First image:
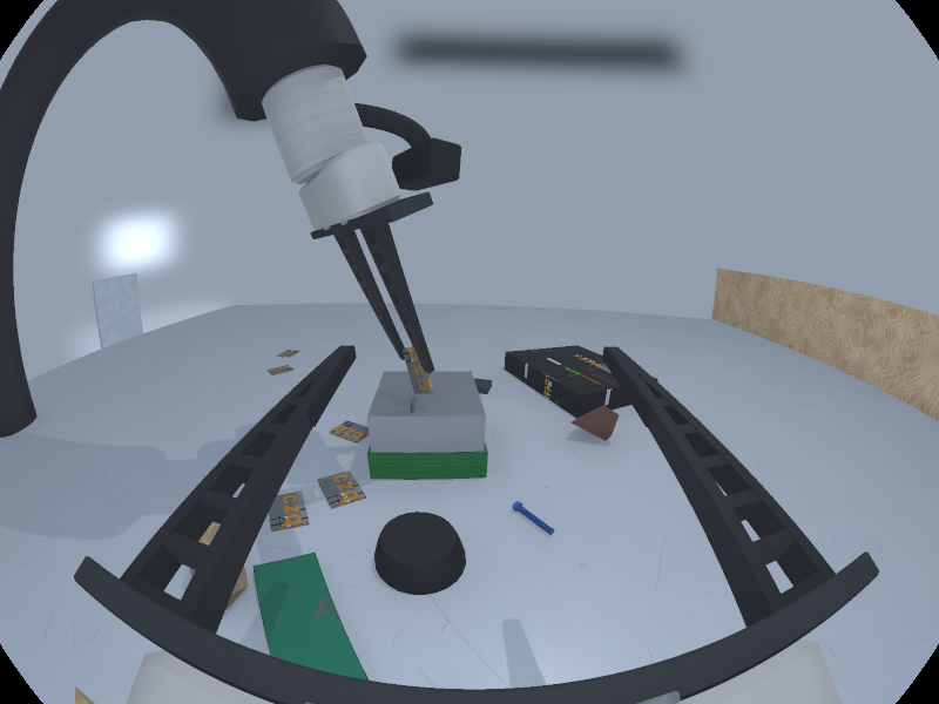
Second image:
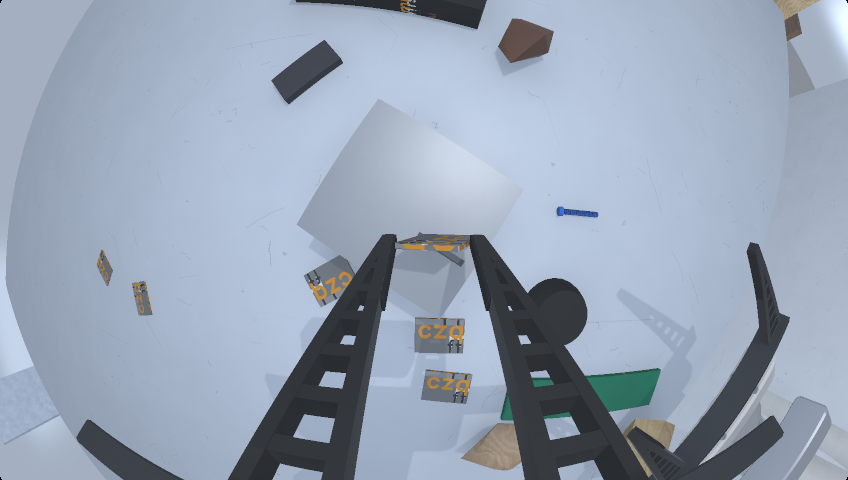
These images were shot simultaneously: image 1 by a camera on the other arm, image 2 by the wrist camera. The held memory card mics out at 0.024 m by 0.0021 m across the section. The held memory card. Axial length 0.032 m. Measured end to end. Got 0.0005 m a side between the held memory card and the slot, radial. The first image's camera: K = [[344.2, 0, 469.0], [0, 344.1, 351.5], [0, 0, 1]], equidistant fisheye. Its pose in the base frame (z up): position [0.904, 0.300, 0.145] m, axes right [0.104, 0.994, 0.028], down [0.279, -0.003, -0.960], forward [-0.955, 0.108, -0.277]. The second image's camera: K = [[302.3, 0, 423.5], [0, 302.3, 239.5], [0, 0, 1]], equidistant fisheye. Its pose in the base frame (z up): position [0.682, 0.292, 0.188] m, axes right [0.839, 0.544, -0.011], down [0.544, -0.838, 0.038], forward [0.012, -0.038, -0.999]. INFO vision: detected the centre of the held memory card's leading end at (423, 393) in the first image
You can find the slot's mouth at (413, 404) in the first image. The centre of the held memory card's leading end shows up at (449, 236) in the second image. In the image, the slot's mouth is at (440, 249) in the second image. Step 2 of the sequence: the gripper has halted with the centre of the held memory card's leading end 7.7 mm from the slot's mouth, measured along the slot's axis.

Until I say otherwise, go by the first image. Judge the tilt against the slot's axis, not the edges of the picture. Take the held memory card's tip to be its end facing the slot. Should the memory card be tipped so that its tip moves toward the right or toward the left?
Its tip should move toward the left.

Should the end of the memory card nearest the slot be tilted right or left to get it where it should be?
left

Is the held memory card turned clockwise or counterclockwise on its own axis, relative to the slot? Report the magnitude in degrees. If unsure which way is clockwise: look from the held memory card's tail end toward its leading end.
counterclockwise, 32.7°

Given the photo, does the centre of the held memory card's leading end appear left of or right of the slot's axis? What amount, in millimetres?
right, 7.2 mm

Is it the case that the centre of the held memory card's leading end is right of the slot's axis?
yes

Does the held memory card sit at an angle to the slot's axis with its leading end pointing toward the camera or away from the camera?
toward
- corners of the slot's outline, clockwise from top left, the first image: (412, 396), (416, 396), (414, 412), (410, 412)
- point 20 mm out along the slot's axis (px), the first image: (412, 376)
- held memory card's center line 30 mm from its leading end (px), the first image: (411, 349)
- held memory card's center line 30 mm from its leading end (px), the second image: (426, 246)
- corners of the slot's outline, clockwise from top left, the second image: (419, 232), (464, 261), (460, 266), (416, 237)
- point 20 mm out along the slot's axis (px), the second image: (442, 253)
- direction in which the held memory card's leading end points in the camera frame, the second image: [0.35, -0.12, 0.93]
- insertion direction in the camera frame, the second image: [0.01, -0.04, 1.00]
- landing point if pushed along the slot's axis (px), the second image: (448, 236)
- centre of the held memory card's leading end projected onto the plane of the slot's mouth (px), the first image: (424, 403)

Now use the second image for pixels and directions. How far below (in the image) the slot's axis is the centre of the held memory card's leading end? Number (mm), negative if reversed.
-6.1
